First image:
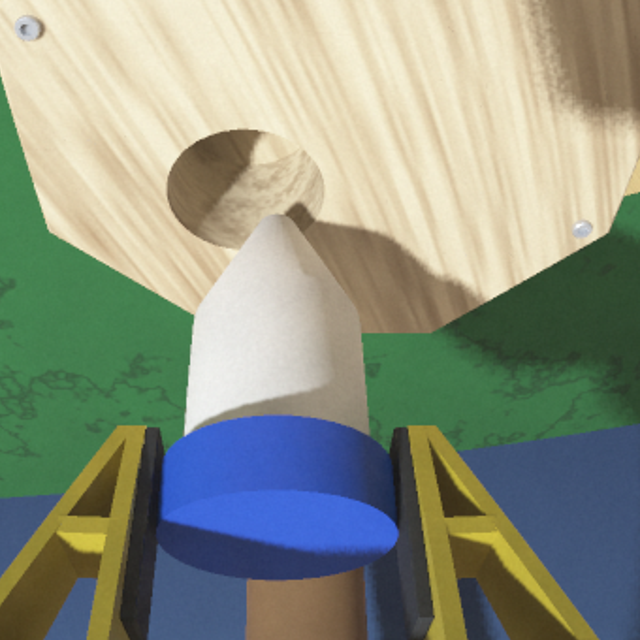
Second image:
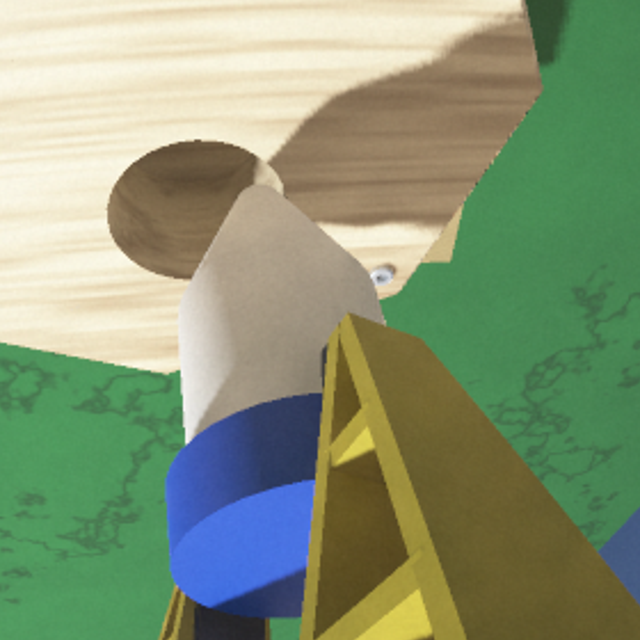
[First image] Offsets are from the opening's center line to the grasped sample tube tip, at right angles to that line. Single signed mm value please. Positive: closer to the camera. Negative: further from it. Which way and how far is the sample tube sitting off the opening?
-8
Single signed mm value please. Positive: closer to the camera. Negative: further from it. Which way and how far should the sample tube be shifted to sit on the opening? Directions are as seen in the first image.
8
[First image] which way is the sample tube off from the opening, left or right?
right
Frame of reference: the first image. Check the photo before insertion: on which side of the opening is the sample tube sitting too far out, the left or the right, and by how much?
The right, 6 mm
